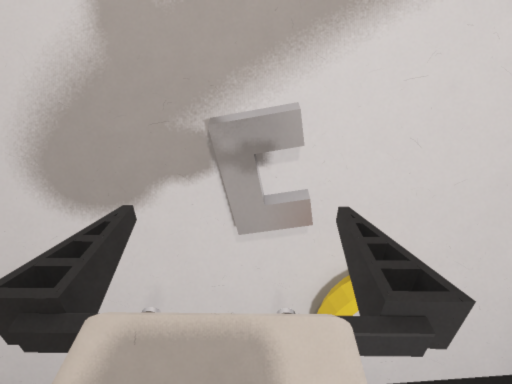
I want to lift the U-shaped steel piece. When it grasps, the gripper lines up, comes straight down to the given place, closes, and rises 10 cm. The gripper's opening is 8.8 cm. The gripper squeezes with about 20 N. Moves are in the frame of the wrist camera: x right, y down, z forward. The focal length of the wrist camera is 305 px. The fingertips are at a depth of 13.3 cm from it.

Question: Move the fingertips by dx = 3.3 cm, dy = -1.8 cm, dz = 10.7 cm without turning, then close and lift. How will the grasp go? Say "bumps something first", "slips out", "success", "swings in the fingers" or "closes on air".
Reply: bumps something first

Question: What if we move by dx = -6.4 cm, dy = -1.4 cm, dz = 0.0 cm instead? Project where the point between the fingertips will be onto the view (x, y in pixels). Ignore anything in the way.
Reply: [89, 181]

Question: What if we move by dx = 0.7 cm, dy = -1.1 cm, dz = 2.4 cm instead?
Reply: [252, 187]
